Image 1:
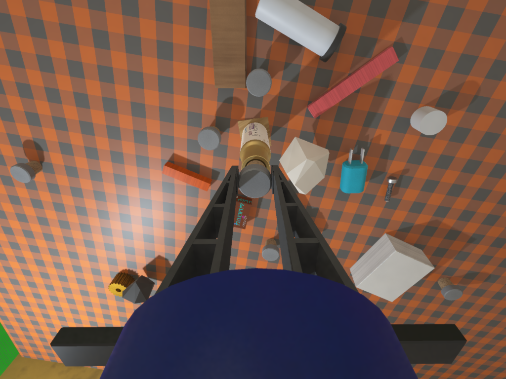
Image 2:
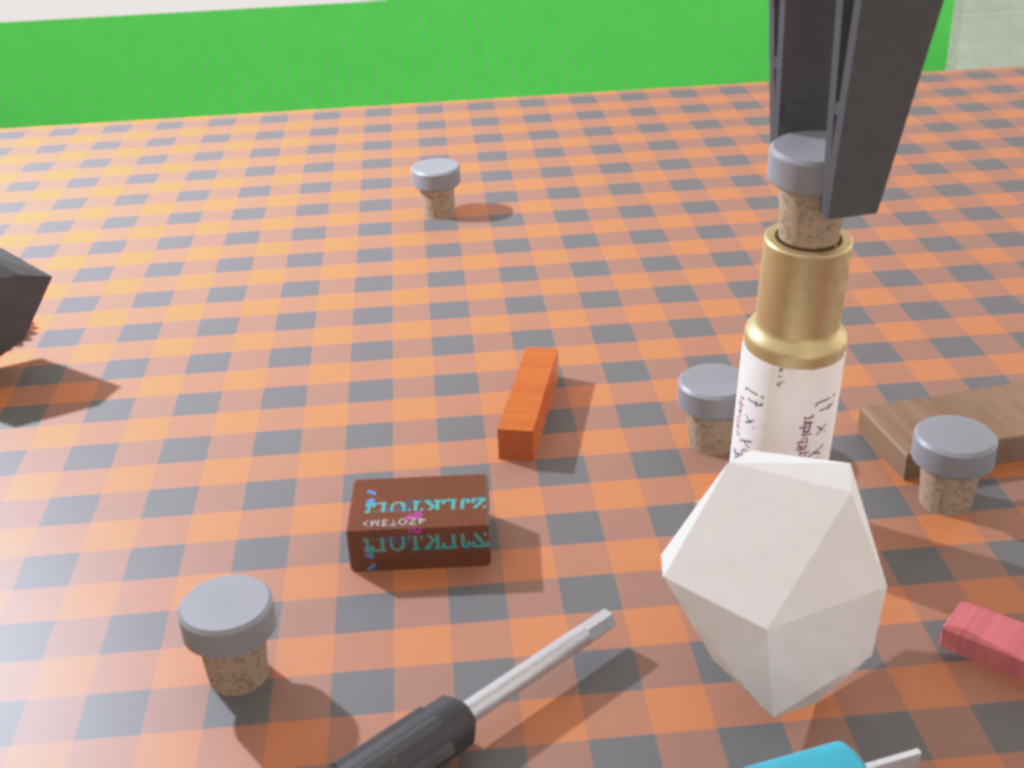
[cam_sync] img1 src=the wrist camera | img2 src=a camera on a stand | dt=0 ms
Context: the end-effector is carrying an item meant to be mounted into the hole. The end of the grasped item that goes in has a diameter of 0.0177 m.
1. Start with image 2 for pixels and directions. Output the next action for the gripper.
It's lined up and straight, so slide it straight in.

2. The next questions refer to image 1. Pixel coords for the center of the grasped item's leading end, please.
[255, 169]

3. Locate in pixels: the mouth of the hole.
[255, 169]

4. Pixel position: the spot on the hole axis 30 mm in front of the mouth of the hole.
[256, 186]

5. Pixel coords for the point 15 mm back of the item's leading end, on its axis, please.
[255, 177]

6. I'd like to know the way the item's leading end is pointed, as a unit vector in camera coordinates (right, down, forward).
[0.04, -0.50, 0.87]

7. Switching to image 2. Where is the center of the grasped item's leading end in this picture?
[808, 235]

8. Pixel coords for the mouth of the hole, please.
[808, 237]

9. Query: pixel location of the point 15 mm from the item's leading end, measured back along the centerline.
[814, 183]

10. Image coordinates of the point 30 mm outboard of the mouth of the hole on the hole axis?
[822, 131]

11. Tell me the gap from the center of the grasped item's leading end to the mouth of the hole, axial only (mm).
0.5

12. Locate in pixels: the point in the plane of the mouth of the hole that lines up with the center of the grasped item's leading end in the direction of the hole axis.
[808, 237]

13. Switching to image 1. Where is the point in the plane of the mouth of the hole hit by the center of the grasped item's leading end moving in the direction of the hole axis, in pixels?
[255, 169]
